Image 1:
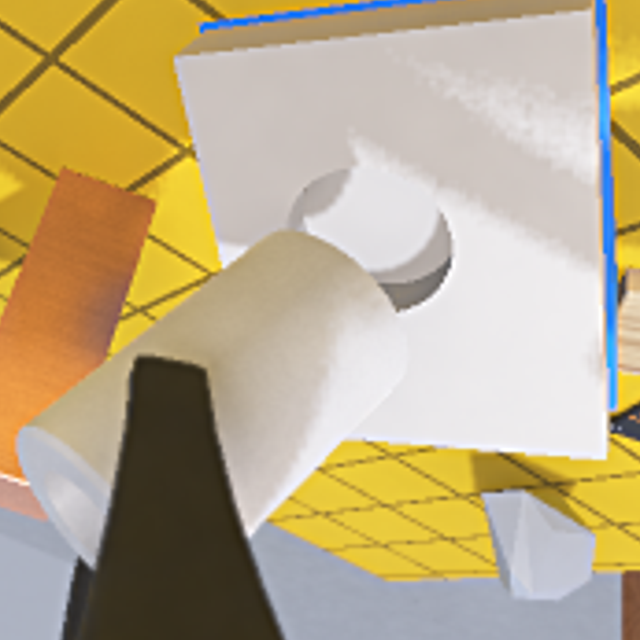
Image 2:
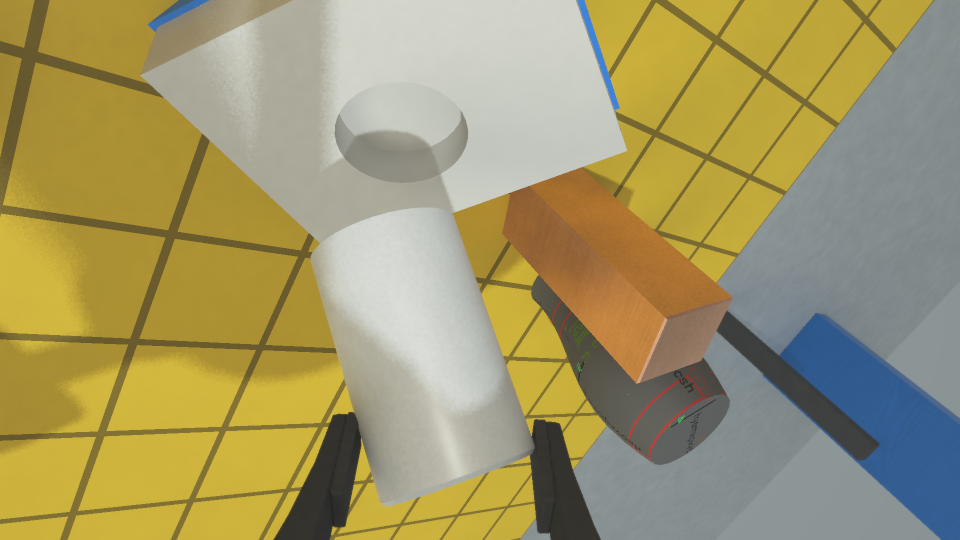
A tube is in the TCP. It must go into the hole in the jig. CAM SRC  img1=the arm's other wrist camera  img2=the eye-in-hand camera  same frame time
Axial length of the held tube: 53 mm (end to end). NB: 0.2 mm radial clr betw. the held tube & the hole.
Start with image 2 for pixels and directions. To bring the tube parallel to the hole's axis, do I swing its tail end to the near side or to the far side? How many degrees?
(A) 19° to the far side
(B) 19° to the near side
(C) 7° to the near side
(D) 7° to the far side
B
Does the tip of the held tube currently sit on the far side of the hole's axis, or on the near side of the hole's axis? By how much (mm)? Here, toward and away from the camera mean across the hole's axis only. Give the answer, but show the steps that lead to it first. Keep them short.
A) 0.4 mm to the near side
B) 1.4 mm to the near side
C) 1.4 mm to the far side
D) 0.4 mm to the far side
Image 2: tip at (384, 241), hole at (402, 136)
Image 1: tip at (324, 313), hole at (366, 243)
Let g be the gap along the axis, d the offset away from image 2's camera, and s the offset to the right in image 2
s ≈ -4.3 mm
In image 2 it looks 22.8 mm out along the axis: 0.67 g + 0.74 d + 0.01 s = 22.8
In image 1 it looks -1.4 mm across the axis (right is positive): -1.0 d = -1.4
Solving: g = 32.5 mm, d = 1.4 mm
Final answer: C
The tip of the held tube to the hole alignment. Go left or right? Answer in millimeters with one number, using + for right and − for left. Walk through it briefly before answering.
Tip at (384, 241), hole at (402, 136)
Gap along the axis ≈ 32.7 mm
Pushed straight in, it lands at (384, 140)
Its miss has a component of 17.4 px left
Scale that way ≈ 4.03 px/mm
Offset = 17.4 / 4.03 = 4.3 mm
Final answer: 4.3
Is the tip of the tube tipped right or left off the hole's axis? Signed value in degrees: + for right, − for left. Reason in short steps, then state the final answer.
Tip at (384, 241)
50 mm back along its center line: (456, 465)
If it were straight, that would be at (383, 463)
The difference has a component of 75.5 px right
At about 5.33 px/mm, that's 75.5 / 5.33 = 14.2 mm
Its tail end leans asin(14.2 / 50) = 16° that way, so its tip points left
Final answer: -16
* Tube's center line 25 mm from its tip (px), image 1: (223, 404)
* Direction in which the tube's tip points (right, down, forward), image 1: [0.70, -0.52, 0.50]
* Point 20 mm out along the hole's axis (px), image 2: (403, 195)
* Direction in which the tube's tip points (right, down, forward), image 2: [-0.33, -0.91, 0.25]
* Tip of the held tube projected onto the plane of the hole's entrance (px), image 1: (368, 223)
